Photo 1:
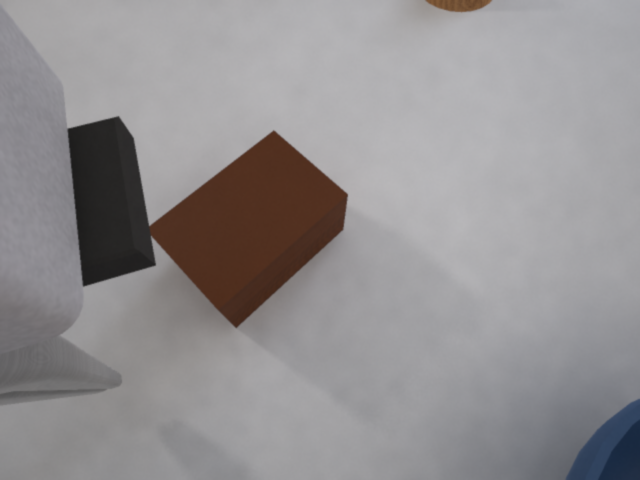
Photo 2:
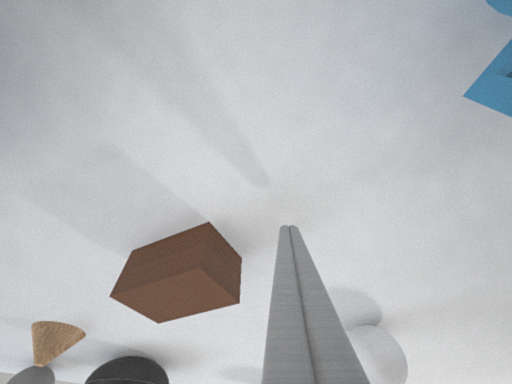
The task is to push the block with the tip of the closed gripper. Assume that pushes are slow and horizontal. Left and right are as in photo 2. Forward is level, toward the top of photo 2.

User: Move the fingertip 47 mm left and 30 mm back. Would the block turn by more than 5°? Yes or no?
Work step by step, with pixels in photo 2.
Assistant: The push goes from (288, 227) to (214, 257).
In photo 2, it goes mostly left.
The center of mass is at (182, 275). Projected to the push's height, it's at (183, 270).
The push's line passes through the center of mass.
Pushing left, through the center of mass, slides it with almost no turn.
Answer: No
